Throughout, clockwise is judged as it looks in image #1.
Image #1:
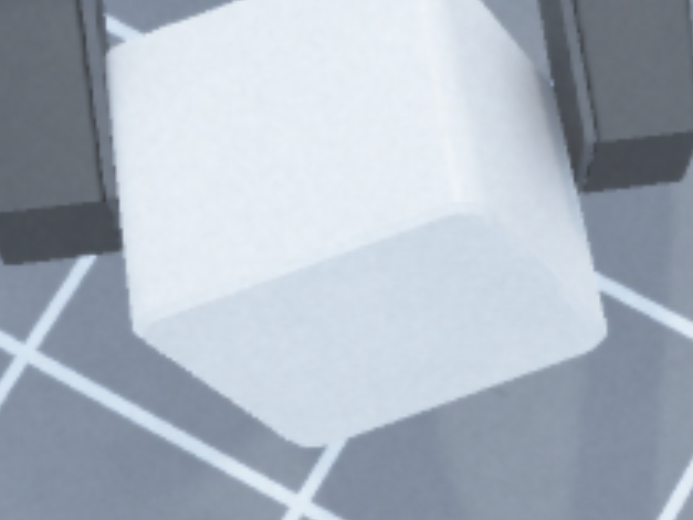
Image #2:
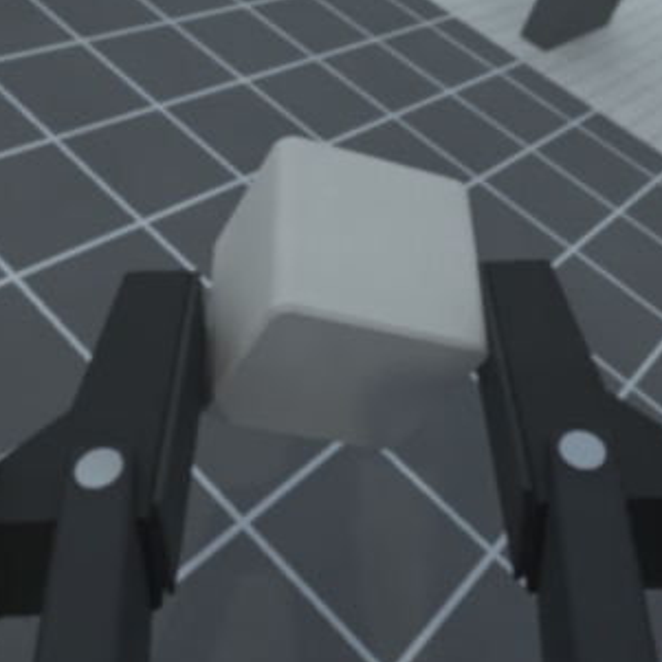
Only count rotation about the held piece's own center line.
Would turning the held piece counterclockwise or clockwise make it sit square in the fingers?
Clockwise

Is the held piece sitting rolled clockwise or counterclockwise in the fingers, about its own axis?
Counterclockwise

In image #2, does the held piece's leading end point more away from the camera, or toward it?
Away
